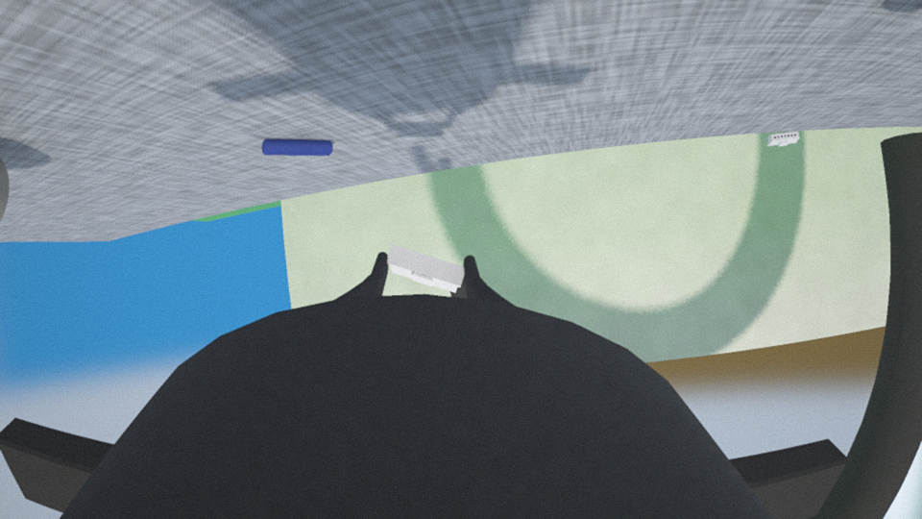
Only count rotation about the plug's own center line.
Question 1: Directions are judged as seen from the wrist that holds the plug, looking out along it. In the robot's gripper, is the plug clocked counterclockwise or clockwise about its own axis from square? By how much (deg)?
16 degrees clockwise
